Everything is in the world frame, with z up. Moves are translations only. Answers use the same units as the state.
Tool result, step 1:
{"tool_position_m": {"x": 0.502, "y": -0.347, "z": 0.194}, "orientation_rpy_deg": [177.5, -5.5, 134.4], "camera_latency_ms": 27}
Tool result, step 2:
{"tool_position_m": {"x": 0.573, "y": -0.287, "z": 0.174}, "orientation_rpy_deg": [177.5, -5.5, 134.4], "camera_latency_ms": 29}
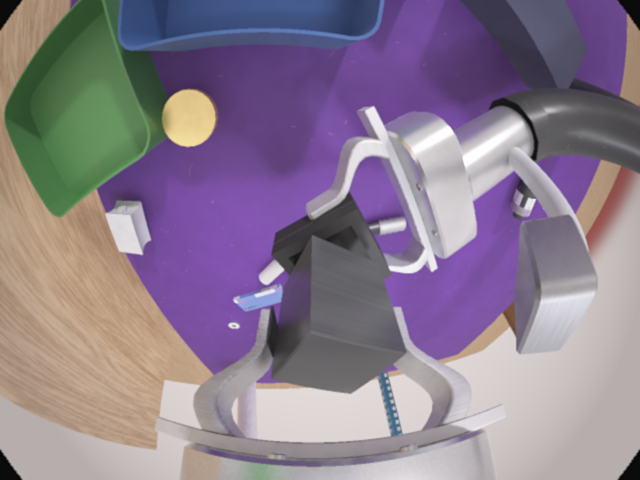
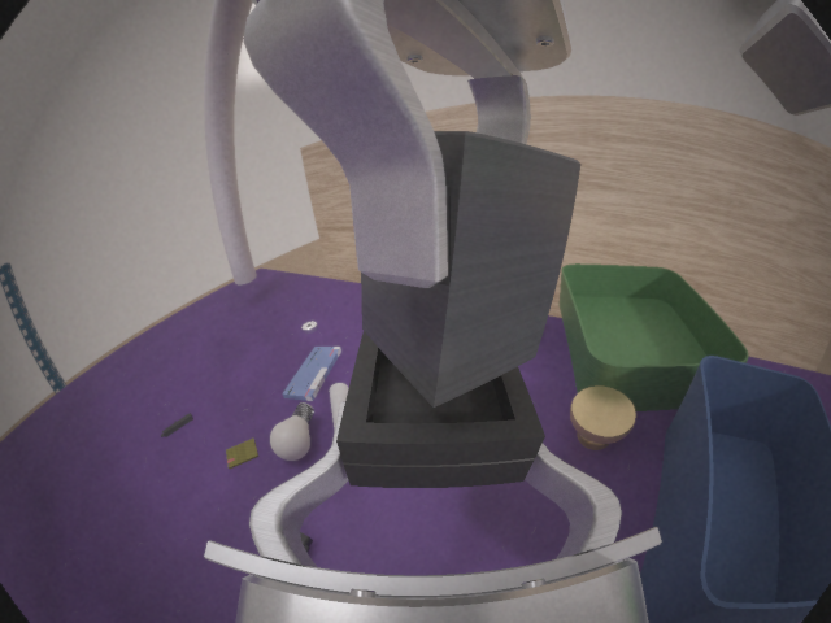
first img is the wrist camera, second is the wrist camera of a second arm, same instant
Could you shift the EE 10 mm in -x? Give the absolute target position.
{"x": 0.563, "y": -0.287, "z": 0.174}

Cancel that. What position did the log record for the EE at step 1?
{"x": 0.502, "y": -0.347, "z": 0.194}
